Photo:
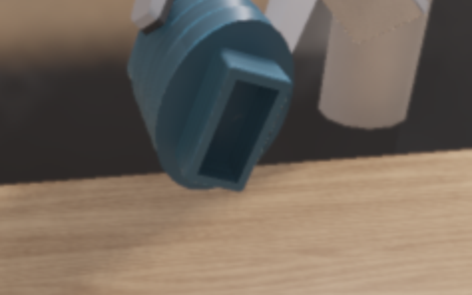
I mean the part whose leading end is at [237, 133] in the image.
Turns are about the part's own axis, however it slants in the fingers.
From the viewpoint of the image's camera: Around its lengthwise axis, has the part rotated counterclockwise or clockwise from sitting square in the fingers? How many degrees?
Counterclockwise, 29 deg
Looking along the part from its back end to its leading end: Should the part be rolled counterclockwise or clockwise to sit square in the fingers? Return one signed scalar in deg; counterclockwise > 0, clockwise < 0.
29
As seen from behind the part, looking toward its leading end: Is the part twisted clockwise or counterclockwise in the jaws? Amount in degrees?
Clockwise, 29 deg
